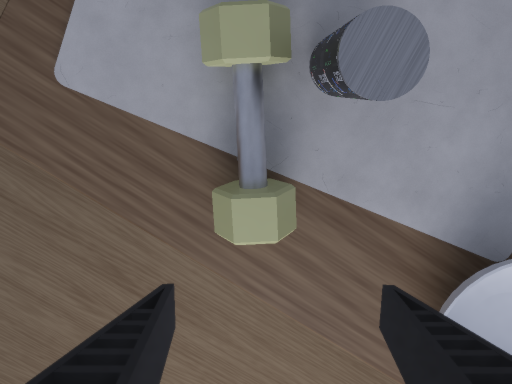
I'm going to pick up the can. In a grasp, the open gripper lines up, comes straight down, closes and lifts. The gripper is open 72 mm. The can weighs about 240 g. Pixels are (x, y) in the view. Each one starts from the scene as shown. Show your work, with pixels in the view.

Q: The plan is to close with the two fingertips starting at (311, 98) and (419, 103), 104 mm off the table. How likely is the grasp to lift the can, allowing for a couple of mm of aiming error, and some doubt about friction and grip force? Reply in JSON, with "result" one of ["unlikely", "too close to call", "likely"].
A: Way in: clear.
The fingers overlap it by 30 mm from their tips.
They meet a corner or a slope.
That's too steep for friction to hold.
Answer: {"result": "unlikely"}

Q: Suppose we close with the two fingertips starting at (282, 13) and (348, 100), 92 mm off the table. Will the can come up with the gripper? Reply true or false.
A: Way in: a finger hits the can at (374, 92).
Answer: false

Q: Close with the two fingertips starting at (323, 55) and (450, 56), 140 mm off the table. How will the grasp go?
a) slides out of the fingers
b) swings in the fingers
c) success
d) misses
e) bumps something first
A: Way in: clear.
Between the pads: nothing. They close 6 mm short of it.
Answer: d

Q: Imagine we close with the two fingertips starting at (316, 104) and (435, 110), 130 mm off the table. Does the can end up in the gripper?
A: Way in: clear.
The fingers overlap it by 4 mm from their tips.
They meet a corner or a slope.
That's too steep for friction to hold.
Answer: No.

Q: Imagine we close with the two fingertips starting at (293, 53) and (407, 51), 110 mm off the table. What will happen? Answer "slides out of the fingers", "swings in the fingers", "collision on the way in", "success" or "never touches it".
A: Way in: a finger hits the can at (422, 32).
Answer: collision on the way in

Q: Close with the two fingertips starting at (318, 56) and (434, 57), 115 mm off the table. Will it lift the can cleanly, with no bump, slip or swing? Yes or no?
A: Way in: clear.
The fingers overlap it by 19 mm from their tips.
Width at the pads: 52 mm
Once gripped, the pads press on it head-on.
Weight: about 240 g
Center of mass: (357, 61), 1 mm horizontally from the middle of where it's gripped
The pads can hold that.
Answer: Yes

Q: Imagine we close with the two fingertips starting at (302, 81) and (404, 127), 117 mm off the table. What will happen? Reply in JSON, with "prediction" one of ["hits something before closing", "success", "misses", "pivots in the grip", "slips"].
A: Way in: clear.
The fingers overlap it by 17 mm from their tips.
They meet a corner or a slope.
That's too steep for friction to hold.
Answer: {"prediction": "slips"}

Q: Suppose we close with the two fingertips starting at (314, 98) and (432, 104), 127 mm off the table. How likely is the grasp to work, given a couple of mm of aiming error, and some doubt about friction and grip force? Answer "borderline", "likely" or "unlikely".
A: Way in: clear.
The fingers overlap it by 7 mm from their tips.
They meet a corner or a slope.
That's too steep for friction to hold.
Answer: unlikely
